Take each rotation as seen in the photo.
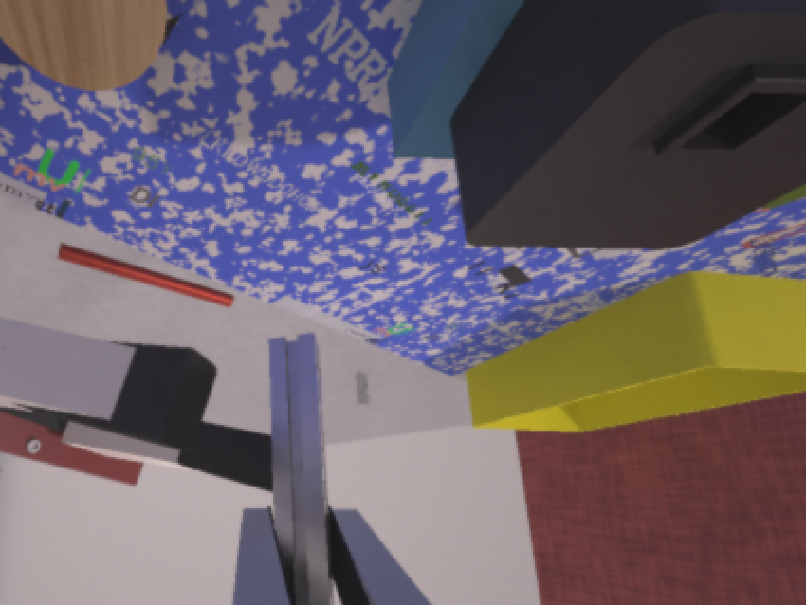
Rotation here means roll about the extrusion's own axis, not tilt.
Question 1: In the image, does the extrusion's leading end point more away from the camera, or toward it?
away
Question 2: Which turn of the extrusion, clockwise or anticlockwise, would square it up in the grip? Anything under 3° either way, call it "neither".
clockwise
